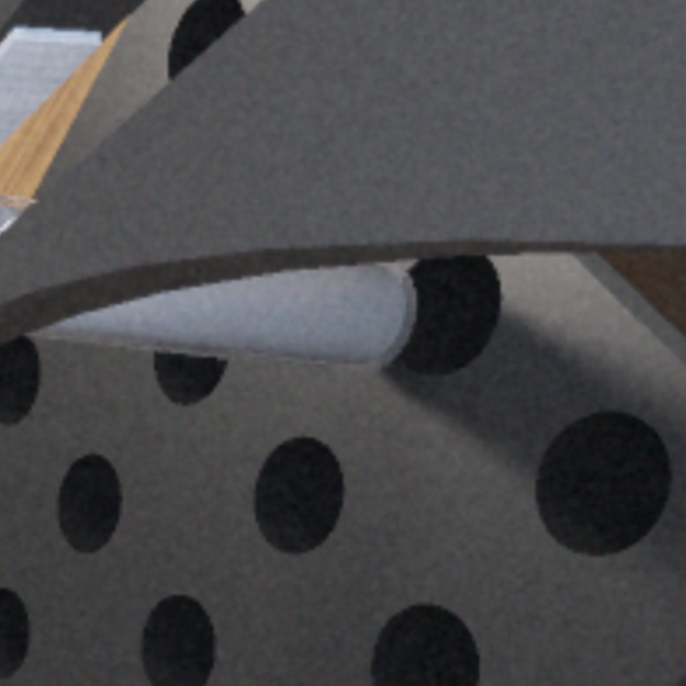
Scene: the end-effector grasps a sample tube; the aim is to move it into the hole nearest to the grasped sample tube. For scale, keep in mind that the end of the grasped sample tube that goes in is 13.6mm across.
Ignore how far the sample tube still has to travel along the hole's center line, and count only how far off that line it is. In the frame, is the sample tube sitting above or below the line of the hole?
Below
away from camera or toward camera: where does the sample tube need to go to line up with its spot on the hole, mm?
toward camera, 6 mm
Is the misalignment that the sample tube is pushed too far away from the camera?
Yes
